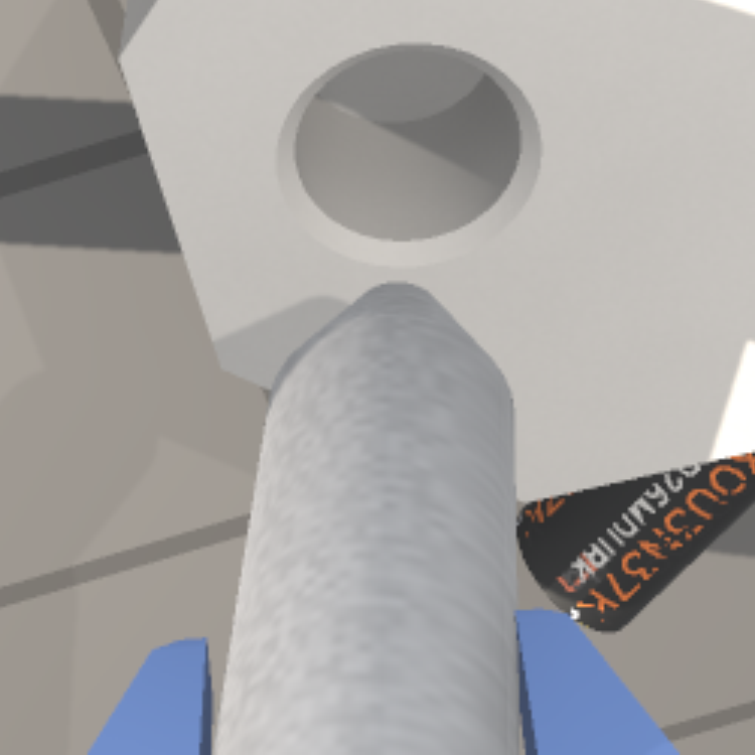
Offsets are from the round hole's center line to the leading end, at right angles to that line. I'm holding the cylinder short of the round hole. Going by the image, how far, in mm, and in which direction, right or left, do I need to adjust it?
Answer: 2.3 mm, right
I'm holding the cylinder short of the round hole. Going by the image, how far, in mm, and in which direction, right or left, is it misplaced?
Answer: 2.3 mm, left
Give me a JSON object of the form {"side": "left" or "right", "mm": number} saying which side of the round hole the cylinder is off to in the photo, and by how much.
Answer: {"side": "left", "mm": 2.3}
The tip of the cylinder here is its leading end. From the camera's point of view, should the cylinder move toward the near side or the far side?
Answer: Toward the near side.
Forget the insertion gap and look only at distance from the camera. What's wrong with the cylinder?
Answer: Too far from the camera.
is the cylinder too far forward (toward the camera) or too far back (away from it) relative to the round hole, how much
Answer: too far back, 7.9 mm
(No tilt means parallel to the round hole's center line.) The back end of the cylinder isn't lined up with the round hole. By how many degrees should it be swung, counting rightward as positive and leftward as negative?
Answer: +5.9°
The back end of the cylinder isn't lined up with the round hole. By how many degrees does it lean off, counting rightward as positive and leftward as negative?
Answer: -5.9°
